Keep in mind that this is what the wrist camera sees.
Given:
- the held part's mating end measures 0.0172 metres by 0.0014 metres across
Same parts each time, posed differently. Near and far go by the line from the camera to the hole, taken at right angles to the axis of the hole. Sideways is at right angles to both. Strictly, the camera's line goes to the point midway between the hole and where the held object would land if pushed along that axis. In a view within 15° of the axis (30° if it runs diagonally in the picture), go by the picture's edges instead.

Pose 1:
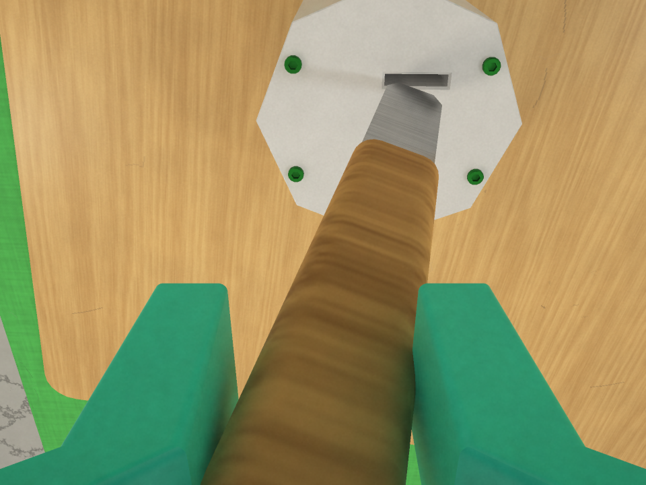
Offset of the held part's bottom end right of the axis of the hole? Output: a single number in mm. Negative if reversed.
-1.1

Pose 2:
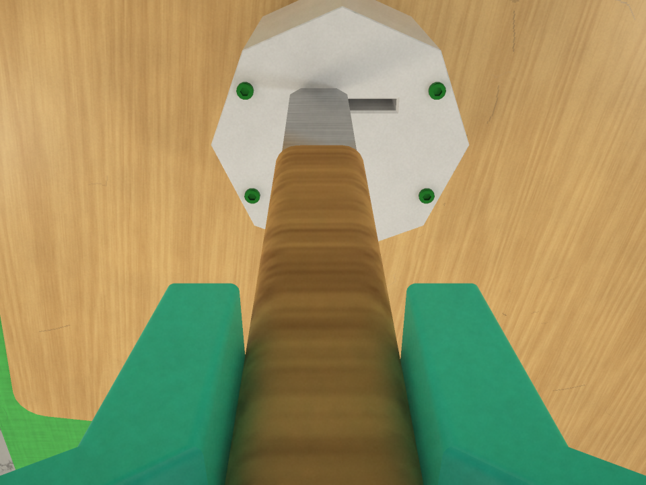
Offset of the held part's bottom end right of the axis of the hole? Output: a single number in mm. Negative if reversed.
-14.2

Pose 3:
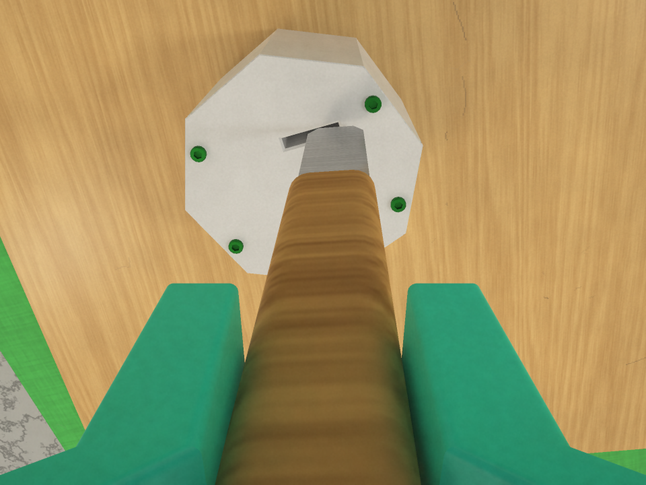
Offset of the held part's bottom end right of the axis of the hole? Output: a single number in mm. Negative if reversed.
7.9

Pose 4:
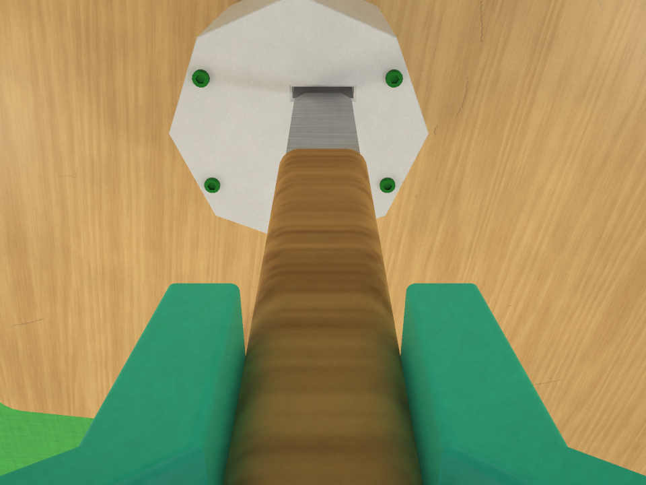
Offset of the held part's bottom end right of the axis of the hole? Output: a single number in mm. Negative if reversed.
0.0
